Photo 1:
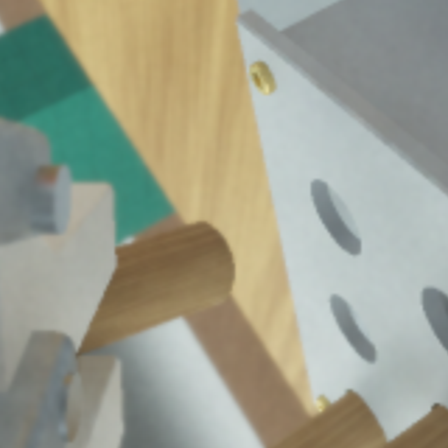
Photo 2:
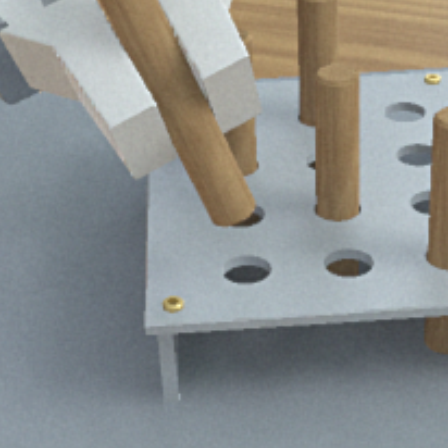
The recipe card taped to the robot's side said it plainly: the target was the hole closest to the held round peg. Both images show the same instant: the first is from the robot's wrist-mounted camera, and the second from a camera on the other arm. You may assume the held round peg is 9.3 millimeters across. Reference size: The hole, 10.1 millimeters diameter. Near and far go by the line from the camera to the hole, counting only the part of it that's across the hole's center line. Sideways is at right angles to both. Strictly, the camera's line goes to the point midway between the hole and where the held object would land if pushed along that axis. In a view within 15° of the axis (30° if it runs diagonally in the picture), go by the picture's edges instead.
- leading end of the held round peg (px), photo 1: x=214, y=259
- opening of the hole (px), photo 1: x=335, y=217
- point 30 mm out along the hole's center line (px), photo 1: x=104, y=358
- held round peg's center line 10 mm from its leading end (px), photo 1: x=136, y=286
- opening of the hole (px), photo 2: x=246, y=269
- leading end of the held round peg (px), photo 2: x=235, y=214
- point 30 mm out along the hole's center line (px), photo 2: x=239, y=138
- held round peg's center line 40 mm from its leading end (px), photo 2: x=146, y=35
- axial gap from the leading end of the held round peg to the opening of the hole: 15 mm
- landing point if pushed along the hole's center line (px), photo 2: x=238, y=277
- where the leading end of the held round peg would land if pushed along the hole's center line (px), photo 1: x=321, y=196
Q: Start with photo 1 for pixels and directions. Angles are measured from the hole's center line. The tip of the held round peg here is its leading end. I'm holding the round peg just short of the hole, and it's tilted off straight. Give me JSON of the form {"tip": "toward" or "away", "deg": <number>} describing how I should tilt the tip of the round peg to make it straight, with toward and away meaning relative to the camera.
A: {"tip": "toward", "deg": 19}
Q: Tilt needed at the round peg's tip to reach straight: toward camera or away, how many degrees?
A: Toward, 19°
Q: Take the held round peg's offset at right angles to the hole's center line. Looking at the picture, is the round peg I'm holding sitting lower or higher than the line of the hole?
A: higher
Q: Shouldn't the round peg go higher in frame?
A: No
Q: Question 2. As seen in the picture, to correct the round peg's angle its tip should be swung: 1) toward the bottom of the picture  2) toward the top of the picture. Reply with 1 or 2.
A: 2
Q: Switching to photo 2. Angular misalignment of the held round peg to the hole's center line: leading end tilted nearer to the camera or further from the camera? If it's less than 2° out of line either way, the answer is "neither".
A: nearer
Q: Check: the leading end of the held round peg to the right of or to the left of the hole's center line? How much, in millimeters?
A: left, 2 mm
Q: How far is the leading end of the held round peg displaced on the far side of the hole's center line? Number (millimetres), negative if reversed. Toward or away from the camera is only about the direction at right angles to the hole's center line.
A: -2
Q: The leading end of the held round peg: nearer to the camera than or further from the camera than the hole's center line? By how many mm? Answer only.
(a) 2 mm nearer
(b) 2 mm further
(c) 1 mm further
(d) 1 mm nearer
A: a
